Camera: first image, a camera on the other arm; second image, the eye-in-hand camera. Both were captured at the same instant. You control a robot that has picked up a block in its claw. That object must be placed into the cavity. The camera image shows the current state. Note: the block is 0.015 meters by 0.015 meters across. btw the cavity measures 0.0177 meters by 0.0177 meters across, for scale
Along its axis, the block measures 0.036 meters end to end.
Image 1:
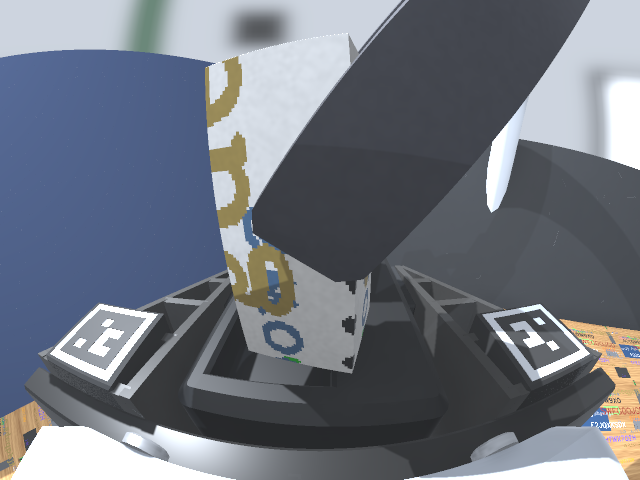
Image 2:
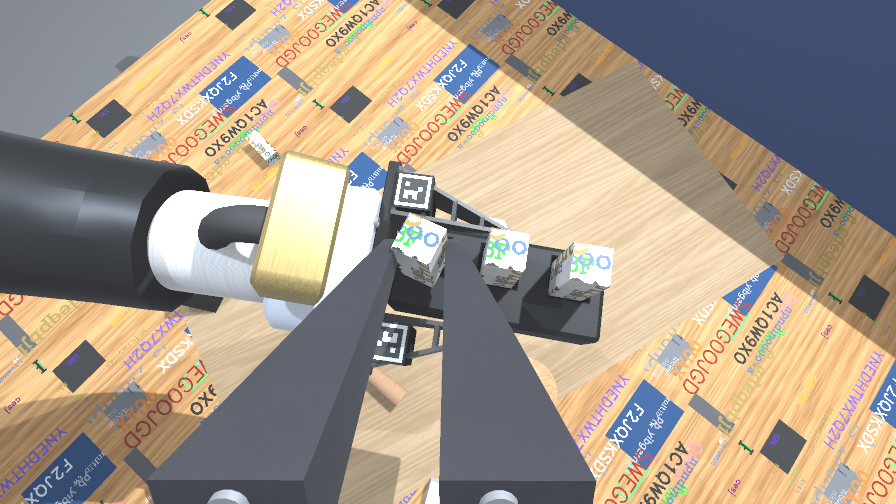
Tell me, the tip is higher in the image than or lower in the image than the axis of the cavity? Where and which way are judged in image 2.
Lower
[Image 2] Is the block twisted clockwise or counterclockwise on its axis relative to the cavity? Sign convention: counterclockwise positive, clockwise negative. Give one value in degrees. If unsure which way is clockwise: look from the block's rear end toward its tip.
-15
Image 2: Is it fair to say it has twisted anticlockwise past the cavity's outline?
No
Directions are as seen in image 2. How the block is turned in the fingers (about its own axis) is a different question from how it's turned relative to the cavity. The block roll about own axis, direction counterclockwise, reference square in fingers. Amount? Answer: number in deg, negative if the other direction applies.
-25
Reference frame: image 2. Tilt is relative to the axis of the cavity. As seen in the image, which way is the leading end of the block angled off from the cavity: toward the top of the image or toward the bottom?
bottom
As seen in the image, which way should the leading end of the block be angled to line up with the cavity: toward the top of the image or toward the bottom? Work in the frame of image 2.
top
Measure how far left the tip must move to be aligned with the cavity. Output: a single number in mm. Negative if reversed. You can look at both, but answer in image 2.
-1.3
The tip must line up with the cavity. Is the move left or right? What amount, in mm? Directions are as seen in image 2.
1.3 mm right
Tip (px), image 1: [314, 328]
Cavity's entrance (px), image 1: [277, 338]
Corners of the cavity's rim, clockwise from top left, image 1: [241, 305], [331, 309], [331, 383], [208, 371]
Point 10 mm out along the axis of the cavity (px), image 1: [271, 286]
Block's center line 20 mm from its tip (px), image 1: [304, 199]
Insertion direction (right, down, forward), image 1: [0.00, 0.94, 0.34]
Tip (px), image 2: [425, 265]
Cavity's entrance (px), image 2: [428, 253]
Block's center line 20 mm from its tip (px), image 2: [422, 251]
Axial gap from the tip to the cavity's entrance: 2.7 mm
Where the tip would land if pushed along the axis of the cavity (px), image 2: [425, 266]
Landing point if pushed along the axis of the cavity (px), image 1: [314, 341]
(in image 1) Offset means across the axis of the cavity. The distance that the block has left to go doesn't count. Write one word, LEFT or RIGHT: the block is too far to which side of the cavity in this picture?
RIGHT
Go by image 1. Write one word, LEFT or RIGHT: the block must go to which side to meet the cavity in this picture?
LEFT
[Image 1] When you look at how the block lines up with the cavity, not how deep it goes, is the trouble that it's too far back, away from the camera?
No
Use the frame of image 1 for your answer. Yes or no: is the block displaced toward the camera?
Yes
